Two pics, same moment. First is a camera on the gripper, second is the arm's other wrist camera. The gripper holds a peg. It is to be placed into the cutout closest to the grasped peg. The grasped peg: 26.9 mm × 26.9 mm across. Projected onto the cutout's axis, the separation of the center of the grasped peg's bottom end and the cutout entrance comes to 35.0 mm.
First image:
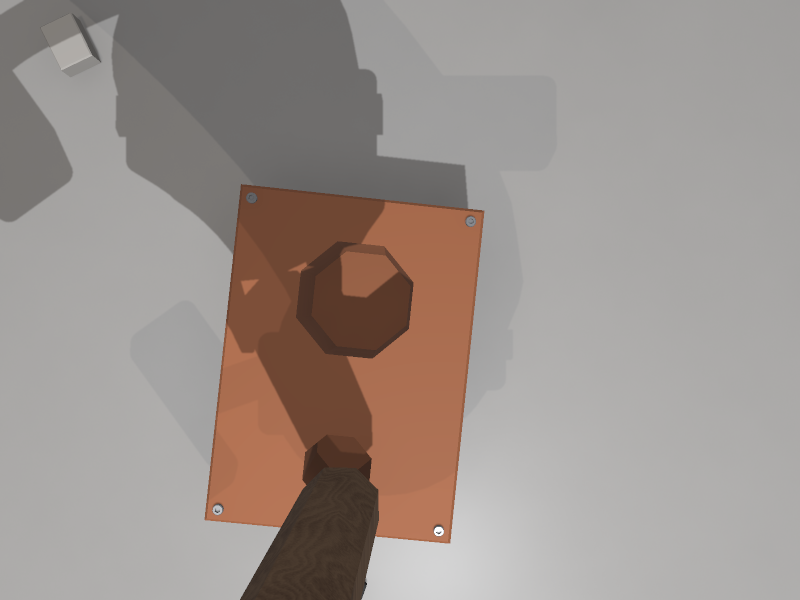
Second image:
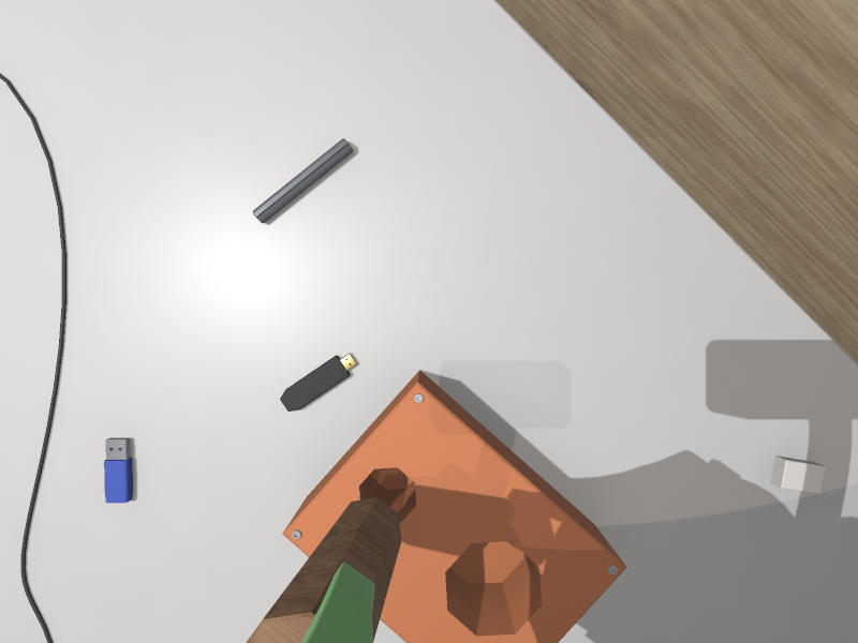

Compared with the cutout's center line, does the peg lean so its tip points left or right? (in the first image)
right
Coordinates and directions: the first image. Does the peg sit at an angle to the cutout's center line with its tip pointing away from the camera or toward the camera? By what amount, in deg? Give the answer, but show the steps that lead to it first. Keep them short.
If it were straight, the peg would be seen about 19° from end-on
It's seen about 25° from end-on
Its back end leans 25 - 19 = 6° away from the camera, so its tip points toward the camera
=> toward, 6 degrees
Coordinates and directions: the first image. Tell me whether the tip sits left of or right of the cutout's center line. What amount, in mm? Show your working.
Tip at (341, 503), cutout at (337, 469)
Gap along the axis ≈ 35.0 mm
Pushed straight in, it lands at (348, 476)
Its miss has a component of 12.9 px right
Scale that way ≈ 2.43 px/mm
Offset = 12.9 / 2.43 = 5.3 mm
=> right, 5.3 mm
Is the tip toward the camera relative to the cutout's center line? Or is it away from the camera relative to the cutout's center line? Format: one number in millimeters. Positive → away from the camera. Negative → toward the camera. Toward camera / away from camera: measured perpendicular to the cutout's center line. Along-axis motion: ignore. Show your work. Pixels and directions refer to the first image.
The first image: tip at (341, 503), cutout at (337, 469)
The second image: tip at (368, 531), cutout at (387, 495)
Let g be the gap along the axis, d the offset away from the first image's camera, and s the offset to the right in the first image
s ≈ 5.3 mm
In the first image it looks 10.6 mm out along the axis: 0.27 g + 0.96 d - 0.04 s = 10.6
In the second image it looks 15.6 mm out along the axis: 0.36 g - 0.59 d + 0.72 s = 15.6
Solving: g = 35.0 mm, d = 1.4 mm
=> 1.4
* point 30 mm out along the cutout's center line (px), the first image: (329, 491)
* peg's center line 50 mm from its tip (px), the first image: (310, 581)
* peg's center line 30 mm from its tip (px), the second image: (356, 556)
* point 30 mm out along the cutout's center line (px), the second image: (381, 521)
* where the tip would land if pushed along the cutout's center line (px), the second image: (377, 500)
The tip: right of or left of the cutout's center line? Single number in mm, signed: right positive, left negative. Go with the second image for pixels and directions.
-4.3
